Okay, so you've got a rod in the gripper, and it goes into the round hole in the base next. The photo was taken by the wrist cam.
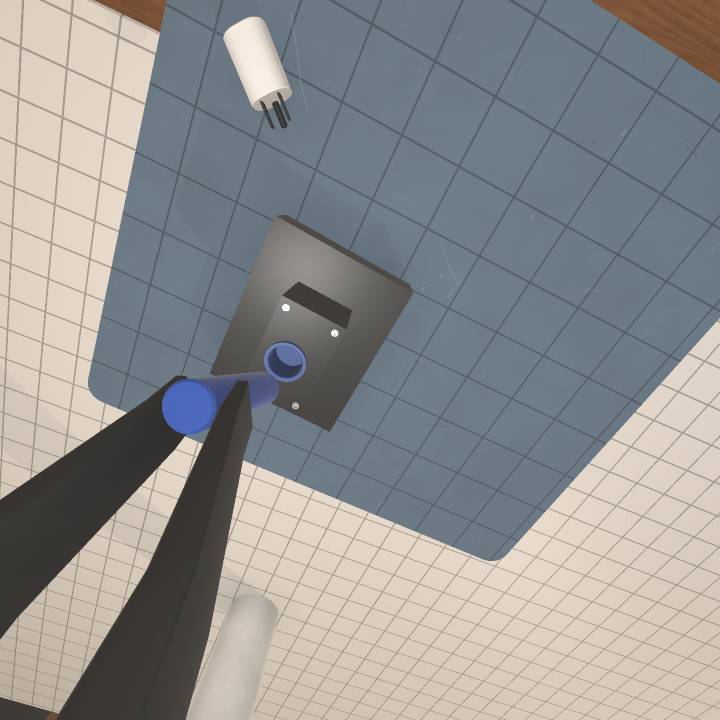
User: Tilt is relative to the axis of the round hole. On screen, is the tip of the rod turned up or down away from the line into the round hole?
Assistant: down
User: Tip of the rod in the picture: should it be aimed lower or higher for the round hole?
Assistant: higher
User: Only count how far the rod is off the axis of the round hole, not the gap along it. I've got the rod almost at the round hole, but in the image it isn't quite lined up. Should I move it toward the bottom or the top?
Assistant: bottom
